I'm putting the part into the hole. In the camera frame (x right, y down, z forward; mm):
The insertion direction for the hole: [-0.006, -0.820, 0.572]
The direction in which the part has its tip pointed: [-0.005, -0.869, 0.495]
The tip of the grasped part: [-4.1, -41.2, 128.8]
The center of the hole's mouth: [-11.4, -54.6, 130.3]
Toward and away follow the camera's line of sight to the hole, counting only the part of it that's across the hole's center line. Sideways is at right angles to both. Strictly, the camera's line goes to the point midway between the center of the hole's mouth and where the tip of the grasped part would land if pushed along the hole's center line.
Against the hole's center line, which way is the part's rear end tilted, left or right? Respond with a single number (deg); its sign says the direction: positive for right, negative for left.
0

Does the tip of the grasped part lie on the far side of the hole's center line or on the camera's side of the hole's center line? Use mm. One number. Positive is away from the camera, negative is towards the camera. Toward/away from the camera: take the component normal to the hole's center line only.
5.8

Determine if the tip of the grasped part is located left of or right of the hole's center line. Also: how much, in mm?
Right, 7.7 mm

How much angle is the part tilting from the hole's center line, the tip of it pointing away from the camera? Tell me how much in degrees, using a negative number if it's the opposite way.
-5
